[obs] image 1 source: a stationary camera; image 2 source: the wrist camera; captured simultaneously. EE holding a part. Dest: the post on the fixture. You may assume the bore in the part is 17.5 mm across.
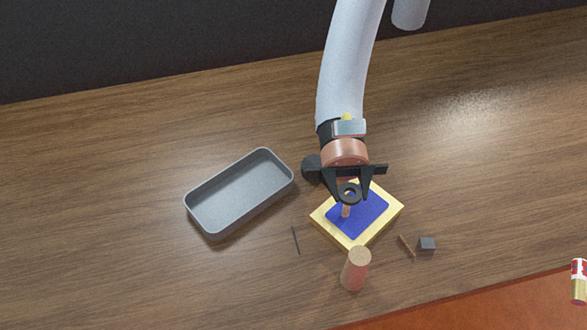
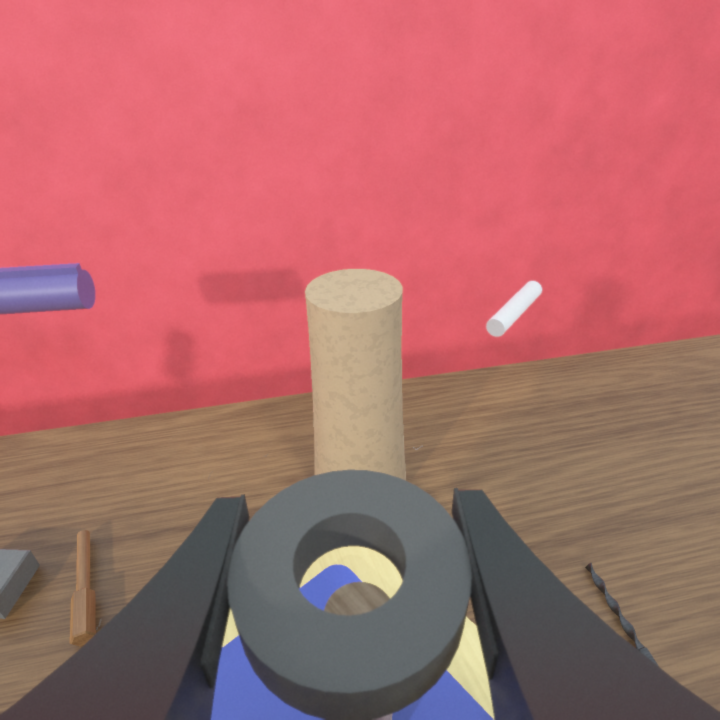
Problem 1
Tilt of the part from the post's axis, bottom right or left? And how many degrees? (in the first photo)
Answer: 0.0°

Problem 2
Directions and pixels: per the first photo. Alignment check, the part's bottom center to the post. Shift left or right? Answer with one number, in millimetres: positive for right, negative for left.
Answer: -1.1

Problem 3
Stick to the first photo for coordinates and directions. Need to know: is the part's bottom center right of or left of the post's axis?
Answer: right
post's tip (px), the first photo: (348, 197)
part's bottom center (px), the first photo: (349, 195)
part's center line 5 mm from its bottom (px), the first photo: (349, 193)
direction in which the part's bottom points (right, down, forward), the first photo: [0.00, 0.58, 0.81]
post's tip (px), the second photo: (359, 615)
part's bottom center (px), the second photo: (351, 592)
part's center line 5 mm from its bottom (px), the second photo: (350, 575)
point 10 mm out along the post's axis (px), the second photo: (357, 581)
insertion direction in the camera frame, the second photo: [0.02, 0.82, 0.57]
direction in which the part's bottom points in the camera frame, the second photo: [0.03, 0.82, 0.57]
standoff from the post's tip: 6.6 mm
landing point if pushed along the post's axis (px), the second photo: (352, 614)
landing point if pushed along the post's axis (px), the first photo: (349, 197)
